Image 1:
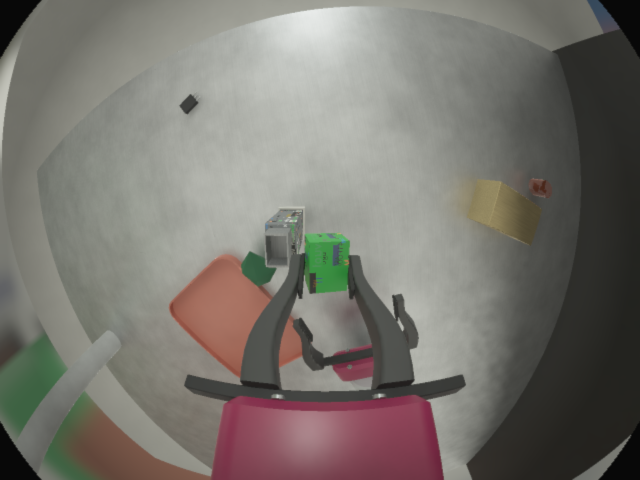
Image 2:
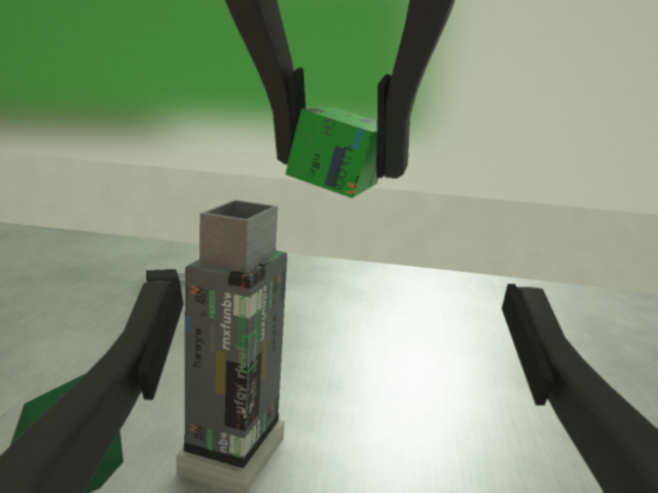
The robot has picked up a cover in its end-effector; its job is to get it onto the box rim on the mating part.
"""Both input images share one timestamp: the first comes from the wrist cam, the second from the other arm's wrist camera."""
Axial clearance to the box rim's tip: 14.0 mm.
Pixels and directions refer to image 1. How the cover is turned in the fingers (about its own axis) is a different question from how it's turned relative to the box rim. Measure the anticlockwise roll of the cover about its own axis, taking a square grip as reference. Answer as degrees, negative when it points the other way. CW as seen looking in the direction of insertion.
0

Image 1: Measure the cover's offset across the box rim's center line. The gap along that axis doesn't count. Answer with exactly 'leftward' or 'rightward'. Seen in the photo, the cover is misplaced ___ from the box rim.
rightward

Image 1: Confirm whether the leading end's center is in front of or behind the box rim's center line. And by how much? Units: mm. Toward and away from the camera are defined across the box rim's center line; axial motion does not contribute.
in front, 10.1 mm

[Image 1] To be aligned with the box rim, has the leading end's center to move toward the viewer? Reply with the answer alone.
no

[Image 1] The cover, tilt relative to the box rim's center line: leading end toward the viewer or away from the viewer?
away

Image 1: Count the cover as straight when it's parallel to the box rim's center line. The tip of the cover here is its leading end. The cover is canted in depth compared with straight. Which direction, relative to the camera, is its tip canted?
Away from the camera

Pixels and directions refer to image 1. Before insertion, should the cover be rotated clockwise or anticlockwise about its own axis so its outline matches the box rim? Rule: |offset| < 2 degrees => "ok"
ok

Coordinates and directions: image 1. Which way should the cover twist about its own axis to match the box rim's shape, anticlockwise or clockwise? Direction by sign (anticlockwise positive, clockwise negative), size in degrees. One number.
0

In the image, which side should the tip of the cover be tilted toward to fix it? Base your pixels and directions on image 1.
Right

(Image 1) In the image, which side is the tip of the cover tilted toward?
Left

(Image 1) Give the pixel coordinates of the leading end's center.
[321, 256]

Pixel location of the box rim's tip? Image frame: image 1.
[276, 250]

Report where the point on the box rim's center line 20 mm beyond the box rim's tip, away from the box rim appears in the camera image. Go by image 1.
[270, 261]

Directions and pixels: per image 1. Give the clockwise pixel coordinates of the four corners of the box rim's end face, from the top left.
[263, 233], [287, 233], [289, 267], [265, 267]

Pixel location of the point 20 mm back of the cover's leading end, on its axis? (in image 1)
[329, 267]

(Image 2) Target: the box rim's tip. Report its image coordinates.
[240, 209]

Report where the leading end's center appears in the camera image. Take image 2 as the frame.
[333, 180]

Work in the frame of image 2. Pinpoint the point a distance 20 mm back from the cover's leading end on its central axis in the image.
[350, 119]

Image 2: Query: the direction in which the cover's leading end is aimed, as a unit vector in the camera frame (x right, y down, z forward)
[-0.26, 0.91, 0.32]

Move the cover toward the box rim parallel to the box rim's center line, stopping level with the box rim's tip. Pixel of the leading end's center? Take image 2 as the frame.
[330, 221]

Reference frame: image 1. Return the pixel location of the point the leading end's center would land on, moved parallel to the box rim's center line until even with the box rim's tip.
[321, 249]

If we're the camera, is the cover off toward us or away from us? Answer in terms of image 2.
toward us

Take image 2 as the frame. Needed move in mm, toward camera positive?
-10.2 mm

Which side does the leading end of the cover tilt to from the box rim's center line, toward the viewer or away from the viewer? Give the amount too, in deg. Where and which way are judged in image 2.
away, 3 degrees

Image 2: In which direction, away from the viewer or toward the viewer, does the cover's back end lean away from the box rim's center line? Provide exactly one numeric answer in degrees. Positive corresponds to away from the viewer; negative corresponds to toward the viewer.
-3
